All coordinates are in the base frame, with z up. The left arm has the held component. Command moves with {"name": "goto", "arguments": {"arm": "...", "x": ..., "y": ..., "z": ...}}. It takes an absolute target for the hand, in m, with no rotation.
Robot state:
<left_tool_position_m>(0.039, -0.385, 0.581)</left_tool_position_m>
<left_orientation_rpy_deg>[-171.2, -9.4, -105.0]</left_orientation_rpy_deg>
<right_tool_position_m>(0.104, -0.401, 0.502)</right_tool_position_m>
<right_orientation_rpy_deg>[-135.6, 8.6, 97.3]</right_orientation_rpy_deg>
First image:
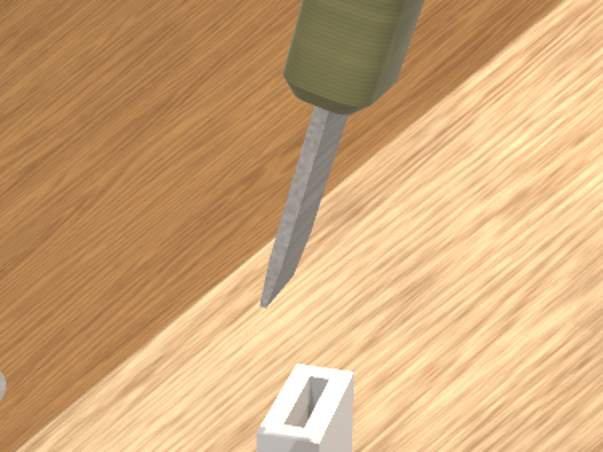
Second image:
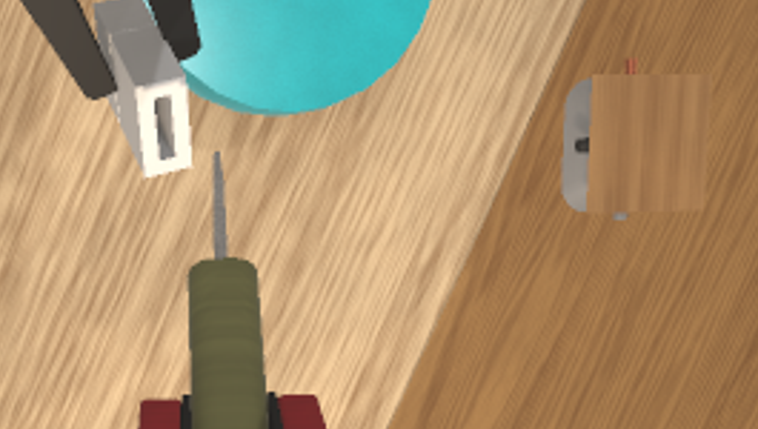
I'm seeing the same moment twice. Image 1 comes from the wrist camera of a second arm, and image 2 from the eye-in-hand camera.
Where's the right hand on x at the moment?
0.104 m
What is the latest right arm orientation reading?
[-135.6, 8.6, 97.3]
